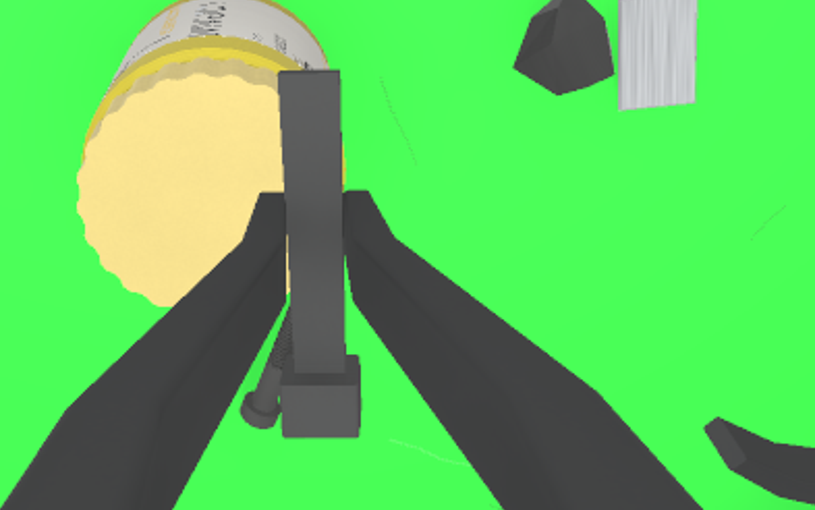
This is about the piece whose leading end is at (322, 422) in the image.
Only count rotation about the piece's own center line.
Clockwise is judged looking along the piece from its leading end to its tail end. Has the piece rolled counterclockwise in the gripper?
yes
